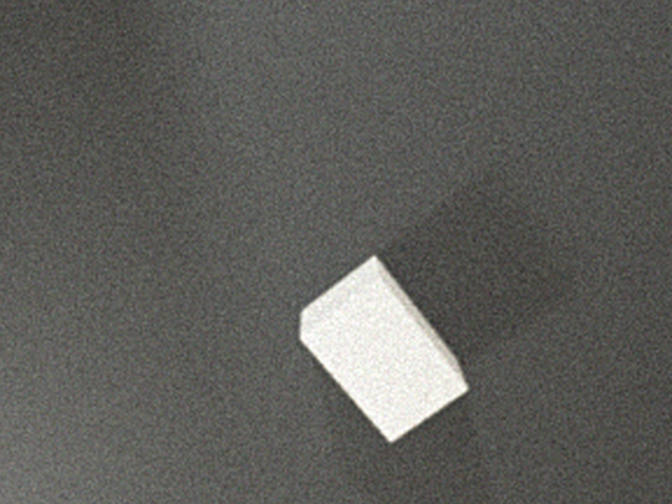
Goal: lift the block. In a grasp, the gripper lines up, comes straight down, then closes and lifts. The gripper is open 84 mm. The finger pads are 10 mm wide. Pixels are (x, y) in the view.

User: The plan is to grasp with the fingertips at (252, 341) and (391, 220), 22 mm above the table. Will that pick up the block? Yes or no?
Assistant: No
